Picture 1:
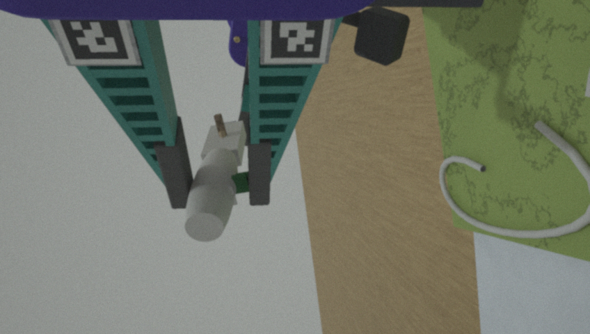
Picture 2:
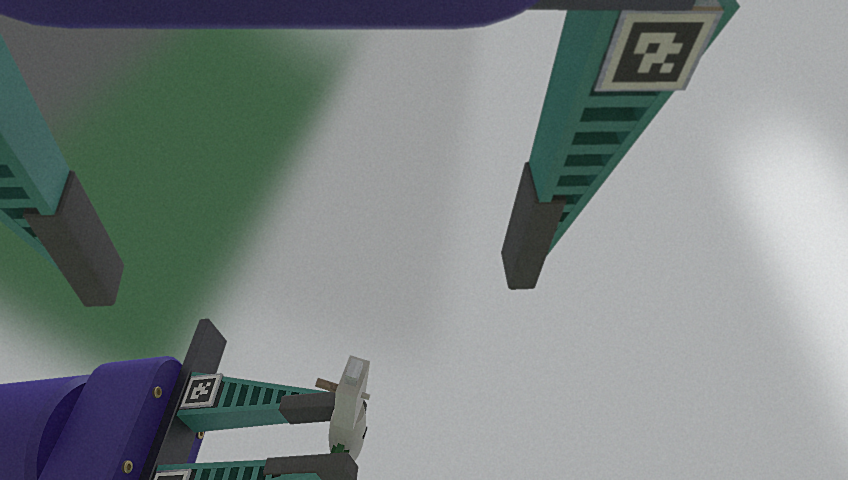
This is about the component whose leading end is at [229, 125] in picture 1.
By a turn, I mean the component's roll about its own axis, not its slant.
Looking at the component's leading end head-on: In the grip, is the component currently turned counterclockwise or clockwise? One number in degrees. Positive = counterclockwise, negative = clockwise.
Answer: -11
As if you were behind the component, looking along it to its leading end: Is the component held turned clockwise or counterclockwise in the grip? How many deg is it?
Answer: Counterclockwise, 11 degrees
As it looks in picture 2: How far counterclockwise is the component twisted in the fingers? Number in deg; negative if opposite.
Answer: -11
